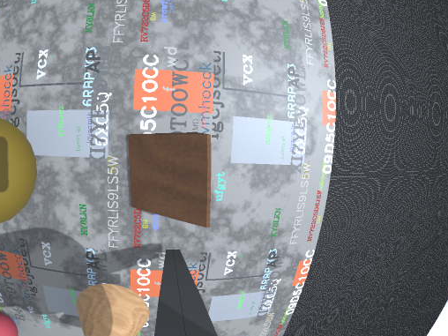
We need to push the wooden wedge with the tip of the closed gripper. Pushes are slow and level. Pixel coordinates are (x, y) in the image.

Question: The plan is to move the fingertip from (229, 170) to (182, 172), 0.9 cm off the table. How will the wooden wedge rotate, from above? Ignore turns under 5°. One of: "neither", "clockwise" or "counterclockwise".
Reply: neither
